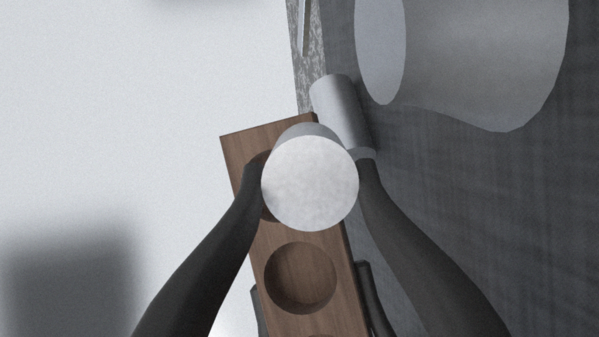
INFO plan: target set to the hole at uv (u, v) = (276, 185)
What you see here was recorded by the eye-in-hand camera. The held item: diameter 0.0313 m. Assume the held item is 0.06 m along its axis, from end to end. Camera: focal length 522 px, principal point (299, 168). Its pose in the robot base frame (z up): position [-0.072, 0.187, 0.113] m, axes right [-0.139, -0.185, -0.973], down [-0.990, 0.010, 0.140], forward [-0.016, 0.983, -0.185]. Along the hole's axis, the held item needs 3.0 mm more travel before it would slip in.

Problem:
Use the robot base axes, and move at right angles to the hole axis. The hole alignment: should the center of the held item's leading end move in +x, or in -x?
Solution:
-x
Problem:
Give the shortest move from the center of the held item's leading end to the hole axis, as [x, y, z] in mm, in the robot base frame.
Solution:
[-10.2, 5.5, 15.5]
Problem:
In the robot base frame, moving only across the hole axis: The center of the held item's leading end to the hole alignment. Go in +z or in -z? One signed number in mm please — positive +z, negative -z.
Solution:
15.5
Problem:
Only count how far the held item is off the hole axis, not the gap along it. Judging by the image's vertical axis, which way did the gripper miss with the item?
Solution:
Up
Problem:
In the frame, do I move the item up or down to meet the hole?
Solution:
down
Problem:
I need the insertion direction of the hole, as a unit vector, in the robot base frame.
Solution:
[0.00, 0.94, -0.33]
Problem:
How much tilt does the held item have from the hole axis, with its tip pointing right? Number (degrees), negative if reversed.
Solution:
-8
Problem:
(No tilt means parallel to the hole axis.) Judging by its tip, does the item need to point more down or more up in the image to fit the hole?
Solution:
down
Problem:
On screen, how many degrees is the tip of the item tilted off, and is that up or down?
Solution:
7°, up
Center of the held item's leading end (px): (308, 158)
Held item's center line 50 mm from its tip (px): (309, 178)
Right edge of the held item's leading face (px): (345, 157)
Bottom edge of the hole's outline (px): (276, 222)
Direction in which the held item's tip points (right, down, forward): [0.01, -0.16, 0.99]
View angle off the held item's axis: 8°
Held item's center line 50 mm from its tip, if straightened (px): (289, 160)
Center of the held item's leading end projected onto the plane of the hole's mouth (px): (309, 157)
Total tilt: 11°
